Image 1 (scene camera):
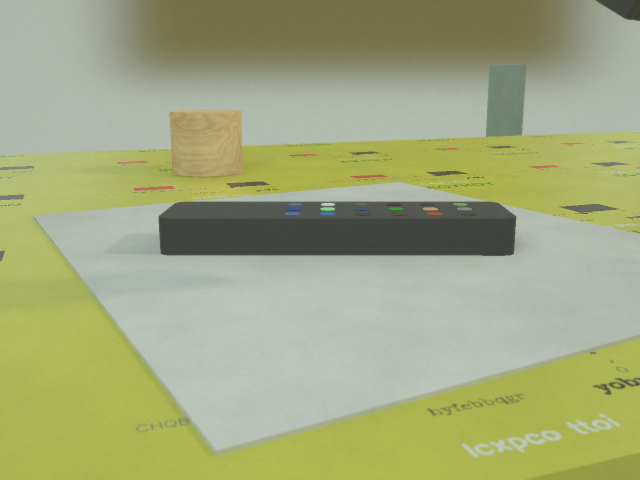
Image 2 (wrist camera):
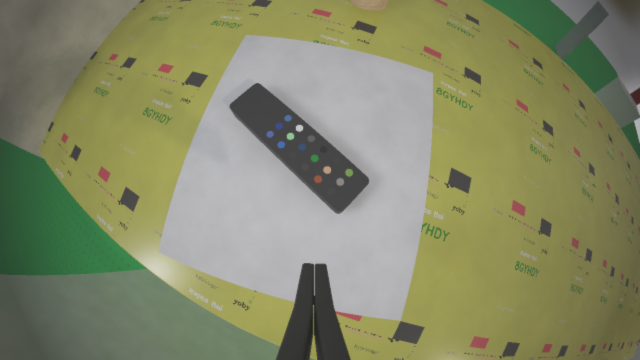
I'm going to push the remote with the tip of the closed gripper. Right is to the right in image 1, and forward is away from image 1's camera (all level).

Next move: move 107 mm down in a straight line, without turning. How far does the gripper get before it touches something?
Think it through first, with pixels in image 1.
Path of the gripper's tip: (609, 5) to (583, 300)
Height above the table: 101 mm to -6 mm
After 96 mm, a finger hits the table at (605, 293).
Answer: About 96 mm
